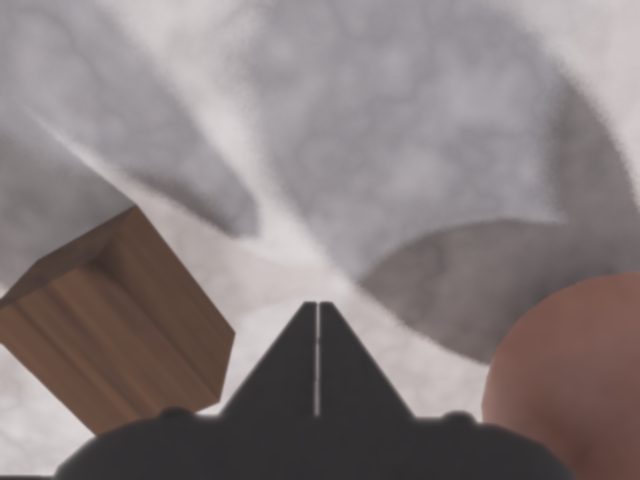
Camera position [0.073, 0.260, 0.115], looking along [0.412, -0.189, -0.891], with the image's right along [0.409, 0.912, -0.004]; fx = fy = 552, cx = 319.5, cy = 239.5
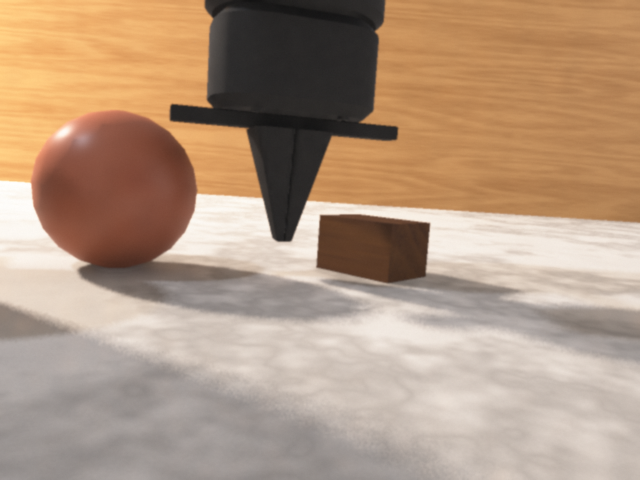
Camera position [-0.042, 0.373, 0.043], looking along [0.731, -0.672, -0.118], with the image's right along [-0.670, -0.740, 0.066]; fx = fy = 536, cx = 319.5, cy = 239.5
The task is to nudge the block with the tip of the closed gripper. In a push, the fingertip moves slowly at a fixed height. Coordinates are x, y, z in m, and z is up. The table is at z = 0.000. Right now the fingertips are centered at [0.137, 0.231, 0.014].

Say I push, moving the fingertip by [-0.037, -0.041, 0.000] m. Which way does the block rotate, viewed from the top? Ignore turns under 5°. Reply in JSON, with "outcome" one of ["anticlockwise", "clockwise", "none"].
{"outcome": "anticlockwise"}
